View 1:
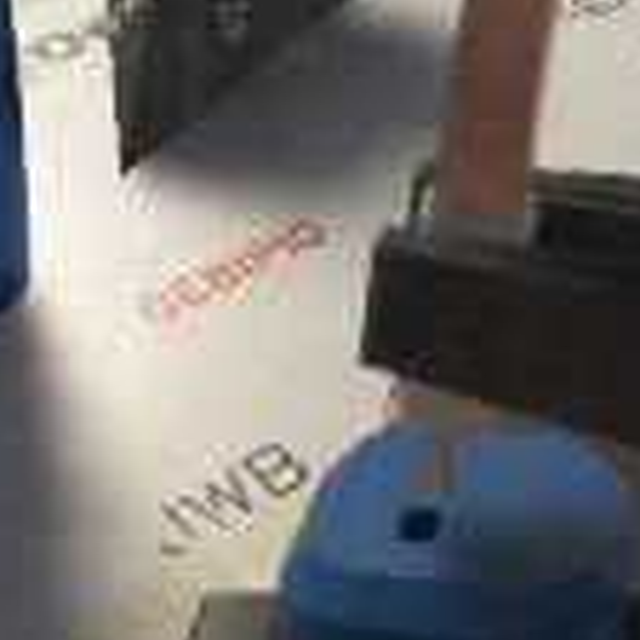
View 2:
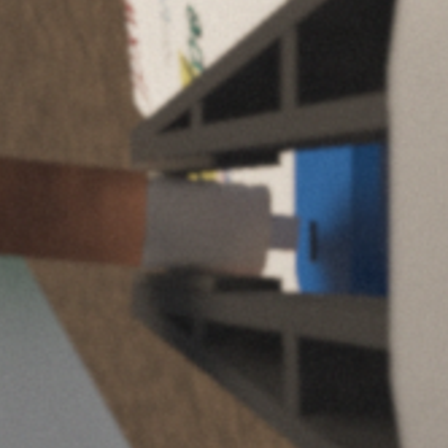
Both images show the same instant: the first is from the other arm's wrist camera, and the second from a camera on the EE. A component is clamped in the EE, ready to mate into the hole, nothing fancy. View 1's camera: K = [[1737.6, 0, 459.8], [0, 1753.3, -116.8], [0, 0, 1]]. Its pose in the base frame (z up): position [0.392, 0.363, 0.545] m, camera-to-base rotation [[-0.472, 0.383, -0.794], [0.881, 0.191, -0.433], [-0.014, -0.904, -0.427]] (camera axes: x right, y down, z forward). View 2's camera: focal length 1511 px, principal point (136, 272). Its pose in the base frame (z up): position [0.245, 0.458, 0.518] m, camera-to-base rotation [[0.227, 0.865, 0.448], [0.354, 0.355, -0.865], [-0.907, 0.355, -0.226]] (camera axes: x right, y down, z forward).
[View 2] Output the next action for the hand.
Swing the component's rear end 5.3° toward the bottom of the picture and 7.3° further from the camera, pivoting on its tip. Shift the component 0.9 mm toward the bottom of the picture and 0.9 mm further from the camera. Then slide it straight in.
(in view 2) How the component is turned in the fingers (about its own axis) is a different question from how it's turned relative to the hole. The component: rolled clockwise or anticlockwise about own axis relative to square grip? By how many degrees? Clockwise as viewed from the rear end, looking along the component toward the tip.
0.3° clockwise
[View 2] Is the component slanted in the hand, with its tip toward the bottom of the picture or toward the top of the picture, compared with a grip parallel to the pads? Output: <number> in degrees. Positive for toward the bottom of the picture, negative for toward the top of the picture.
5.4
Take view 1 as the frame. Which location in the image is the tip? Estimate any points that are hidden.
(436, 483)
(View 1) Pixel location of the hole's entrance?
(419, 524)
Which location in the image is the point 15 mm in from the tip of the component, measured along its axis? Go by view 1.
(473, 250)
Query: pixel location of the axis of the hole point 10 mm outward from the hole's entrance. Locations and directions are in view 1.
(423, 370)
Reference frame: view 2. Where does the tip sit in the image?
(295, 234)
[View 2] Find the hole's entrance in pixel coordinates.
(313, 242)
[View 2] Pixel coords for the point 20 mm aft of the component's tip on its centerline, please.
(124, 218)
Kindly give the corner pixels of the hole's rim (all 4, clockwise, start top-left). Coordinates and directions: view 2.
(309, 221), (316, 221), (317, 263), (309, 262)
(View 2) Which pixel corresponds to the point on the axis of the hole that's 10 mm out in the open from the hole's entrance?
(226, 243)
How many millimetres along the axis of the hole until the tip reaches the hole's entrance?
2.3 mm
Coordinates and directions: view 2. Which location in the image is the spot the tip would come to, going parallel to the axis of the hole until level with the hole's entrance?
(315, 233)
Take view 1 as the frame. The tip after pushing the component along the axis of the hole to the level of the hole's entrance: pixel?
(435, 519)
